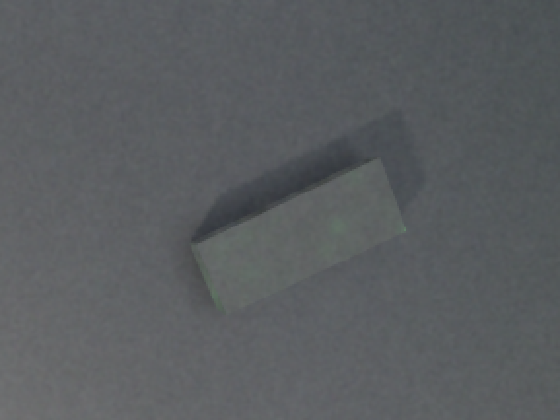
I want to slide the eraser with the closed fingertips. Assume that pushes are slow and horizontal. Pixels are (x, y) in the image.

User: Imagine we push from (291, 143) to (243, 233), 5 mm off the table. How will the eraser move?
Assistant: It slides, and turns counterclockwise by about 10° (seen from above).
